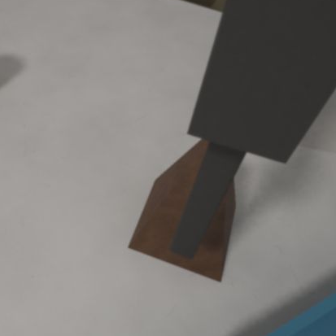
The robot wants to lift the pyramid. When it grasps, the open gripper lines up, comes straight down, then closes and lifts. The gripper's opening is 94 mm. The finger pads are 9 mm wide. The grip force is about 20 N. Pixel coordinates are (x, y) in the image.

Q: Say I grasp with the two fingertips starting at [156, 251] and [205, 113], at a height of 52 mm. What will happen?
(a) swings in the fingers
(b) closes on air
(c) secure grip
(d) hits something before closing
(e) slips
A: c
